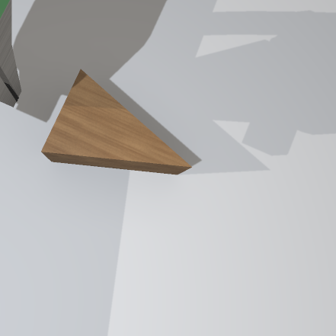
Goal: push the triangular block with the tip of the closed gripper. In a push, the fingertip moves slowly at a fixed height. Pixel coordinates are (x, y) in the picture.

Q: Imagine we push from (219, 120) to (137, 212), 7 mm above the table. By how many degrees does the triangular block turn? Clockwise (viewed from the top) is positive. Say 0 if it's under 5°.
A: 46
